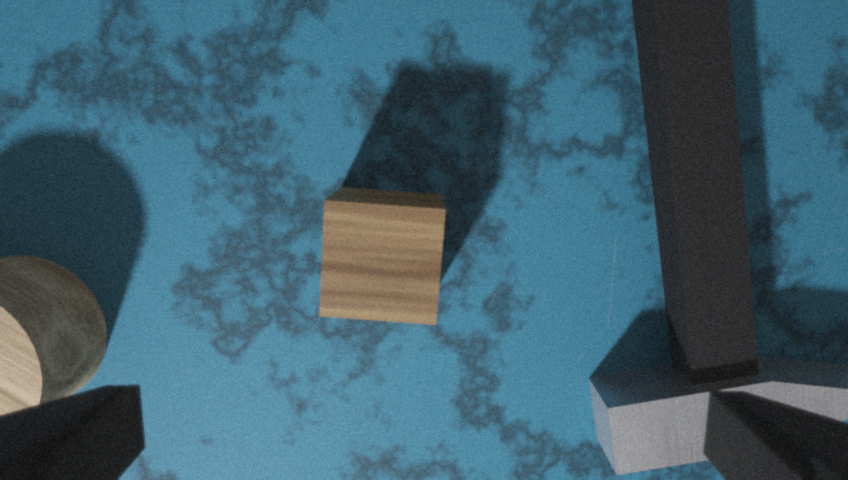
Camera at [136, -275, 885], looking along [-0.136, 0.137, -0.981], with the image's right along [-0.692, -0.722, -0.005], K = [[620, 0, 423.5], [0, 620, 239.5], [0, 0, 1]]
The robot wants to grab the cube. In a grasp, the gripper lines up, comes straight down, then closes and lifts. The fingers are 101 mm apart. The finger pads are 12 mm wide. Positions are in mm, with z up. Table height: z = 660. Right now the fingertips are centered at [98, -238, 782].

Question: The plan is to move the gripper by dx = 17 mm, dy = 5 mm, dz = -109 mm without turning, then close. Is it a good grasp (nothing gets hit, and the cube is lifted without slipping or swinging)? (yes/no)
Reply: yes
